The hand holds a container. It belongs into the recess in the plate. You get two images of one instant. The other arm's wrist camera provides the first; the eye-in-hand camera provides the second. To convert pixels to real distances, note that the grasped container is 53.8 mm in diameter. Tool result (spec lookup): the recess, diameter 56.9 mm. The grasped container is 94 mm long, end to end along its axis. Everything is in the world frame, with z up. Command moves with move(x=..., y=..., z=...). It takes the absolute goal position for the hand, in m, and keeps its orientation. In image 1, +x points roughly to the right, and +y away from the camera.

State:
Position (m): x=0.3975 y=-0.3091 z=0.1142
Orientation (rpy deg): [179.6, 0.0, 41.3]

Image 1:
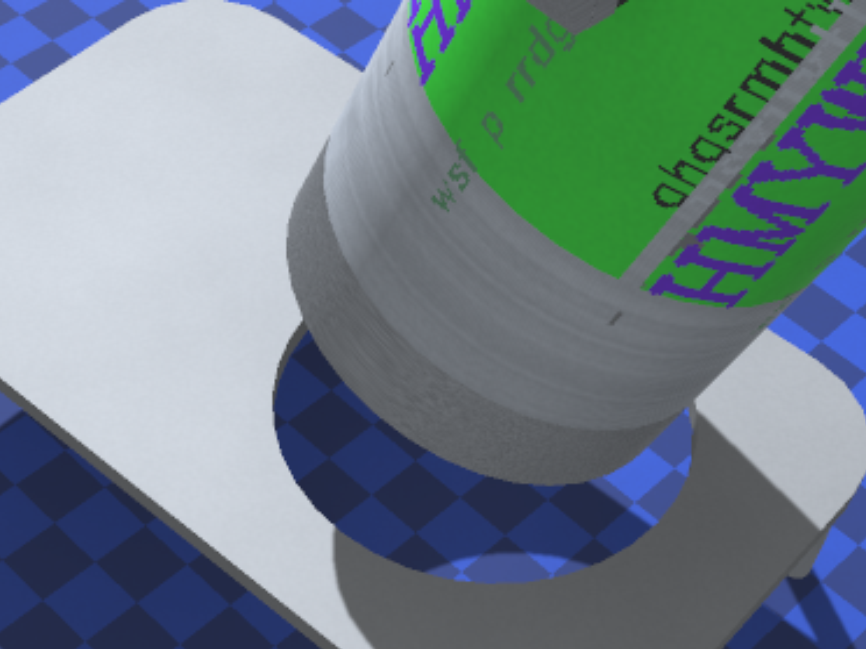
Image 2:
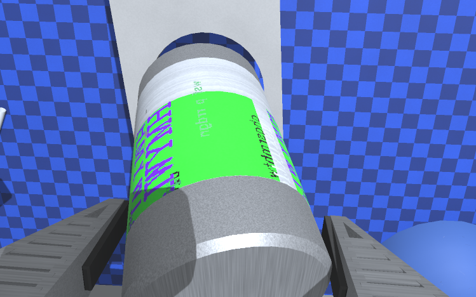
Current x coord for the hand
0.3975 m
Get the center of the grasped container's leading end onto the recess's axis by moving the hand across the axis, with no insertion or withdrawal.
move(x=0.3994, y=-0.3111, z=0.1142)
